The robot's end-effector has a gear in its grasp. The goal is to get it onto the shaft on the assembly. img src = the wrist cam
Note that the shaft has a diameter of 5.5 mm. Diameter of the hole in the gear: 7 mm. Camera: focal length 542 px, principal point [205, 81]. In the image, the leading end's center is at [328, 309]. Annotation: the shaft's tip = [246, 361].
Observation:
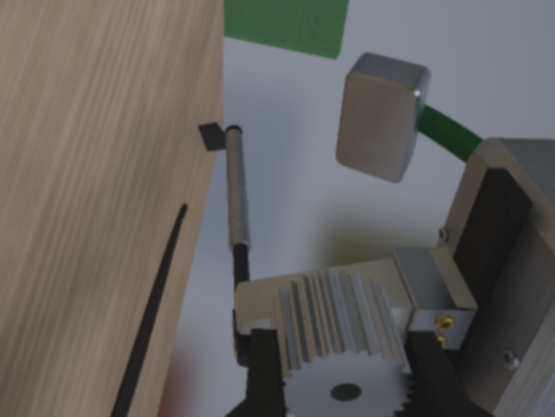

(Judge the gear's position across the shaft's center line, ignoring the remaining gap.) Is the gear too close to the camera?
Yes.

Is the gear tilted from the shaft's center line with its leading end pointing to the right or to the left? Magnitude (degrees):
0°
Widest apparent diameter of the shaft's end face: 19 px
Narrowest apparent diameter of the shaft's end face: 12 px
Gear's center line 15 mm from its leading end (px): [340, 365]
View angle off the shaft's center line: 57°
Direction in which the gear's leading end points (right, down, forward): [0.01, -0.50, 0.87]
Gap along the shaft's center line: 0.41 cm
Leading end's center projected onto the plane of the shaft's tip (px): [325, 296]
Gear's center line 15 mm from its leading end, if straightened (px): [340, 365]
